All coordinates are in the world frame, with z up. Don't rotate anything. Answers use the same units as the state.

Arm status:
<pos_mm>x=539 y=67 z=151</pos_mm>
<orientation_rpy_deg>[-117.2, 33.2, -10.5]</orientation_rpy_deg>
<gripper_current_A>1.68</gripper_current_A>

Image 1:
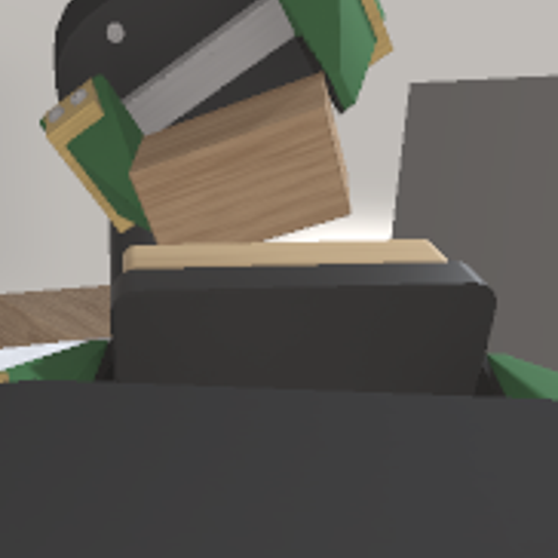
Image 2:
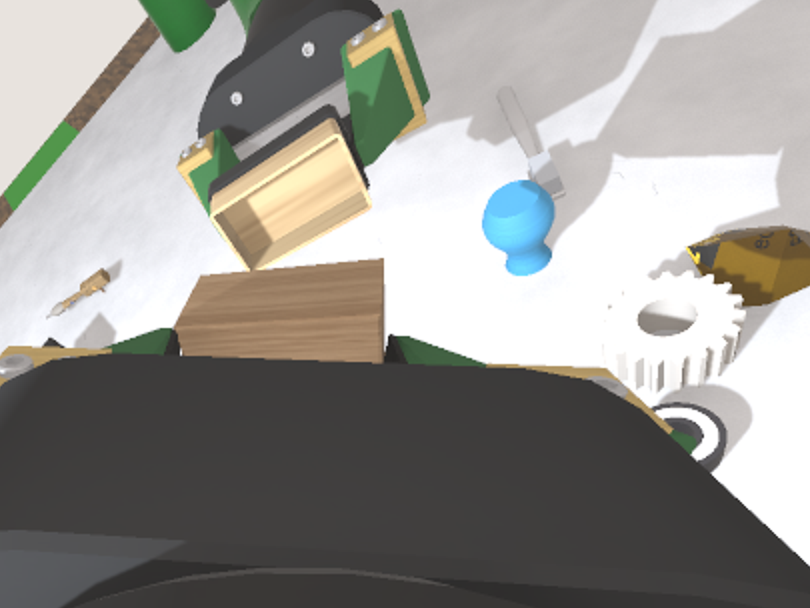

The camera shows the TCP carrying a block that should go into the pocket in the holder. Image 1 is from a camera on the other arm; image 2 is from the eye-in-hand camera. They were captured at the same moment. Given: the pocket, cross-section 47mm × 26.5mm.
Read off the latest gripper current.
1.68 A
